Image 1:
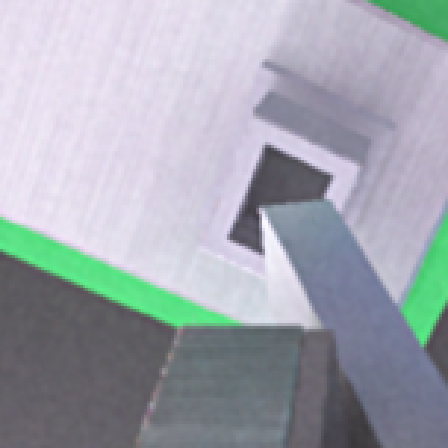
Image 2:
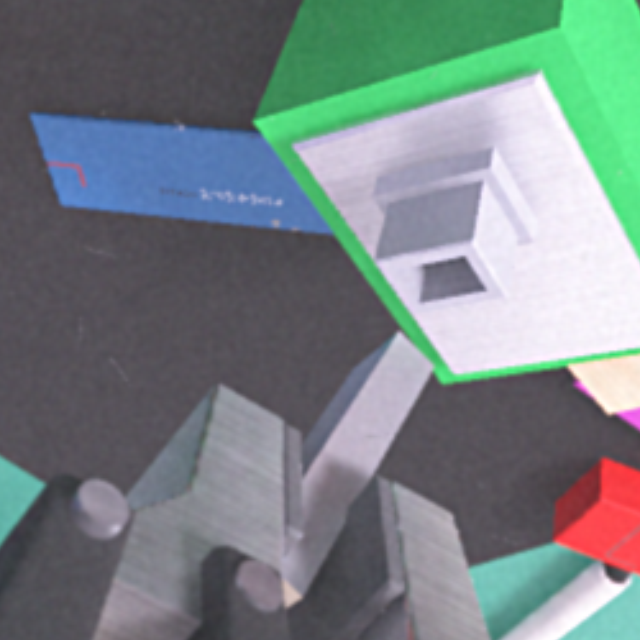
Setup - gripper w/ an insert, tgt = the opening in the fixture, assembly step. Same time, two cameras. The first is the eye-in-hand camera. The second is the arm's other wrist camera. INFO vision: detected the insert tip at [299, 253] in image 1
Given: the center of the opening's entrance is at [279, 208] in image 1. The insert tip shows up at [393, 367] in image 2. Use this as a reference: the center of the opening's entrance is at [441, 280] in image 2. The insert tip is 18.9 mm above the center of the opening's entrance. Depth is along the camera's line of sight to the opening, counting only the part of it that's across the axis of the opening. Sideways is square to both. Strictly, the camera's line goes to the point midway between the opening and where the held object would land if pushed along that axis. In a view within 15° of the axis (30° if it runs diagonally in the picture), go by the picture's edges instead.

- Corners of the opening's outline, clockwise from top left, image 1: [265, 142], [334, 175], [293, 270], [226, 239]
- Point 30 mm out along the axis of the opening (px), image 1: [233, 295]
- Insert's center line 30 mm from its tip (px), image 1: [383, 411]
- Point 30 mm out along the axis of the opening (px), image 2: [407, 450]
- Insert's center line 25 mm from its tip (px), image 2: [322, 479]
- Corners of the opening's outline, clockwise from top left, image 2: [394, 270], [465, 255], [487, 290], [418, 303]
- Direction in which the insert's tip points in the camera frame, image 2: [0.40, -0.37, 0.83]
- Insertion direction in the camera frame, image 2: [0.23, -0.67, 0.71]
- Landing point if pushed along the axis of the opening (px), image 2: [415, 266]
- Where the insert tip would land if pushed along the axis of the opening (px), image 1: [320, 203]

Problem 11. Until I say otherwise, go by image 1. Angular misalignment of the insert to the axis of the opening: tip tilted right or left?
Left

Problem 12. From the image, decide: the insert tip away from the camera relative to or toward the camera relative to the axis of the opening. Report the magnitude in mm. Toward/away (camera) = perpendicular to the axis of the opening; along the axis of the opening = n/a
Toward, 3 mm

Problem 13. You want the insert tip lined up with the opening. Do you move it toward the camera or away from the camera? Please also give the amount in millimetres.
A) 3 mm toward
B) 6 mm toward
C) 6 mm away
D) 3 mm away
D

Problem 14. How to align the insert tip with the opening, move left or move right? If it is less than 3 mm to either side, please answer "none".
Left

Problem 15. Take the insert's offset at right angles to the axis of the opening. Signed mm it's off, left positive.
-4 mm

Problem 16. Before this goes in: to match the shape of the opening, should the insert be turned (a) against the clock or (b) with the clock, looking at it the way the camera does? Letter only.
b

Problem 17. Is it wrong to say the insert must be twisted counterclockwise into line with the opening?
Yes
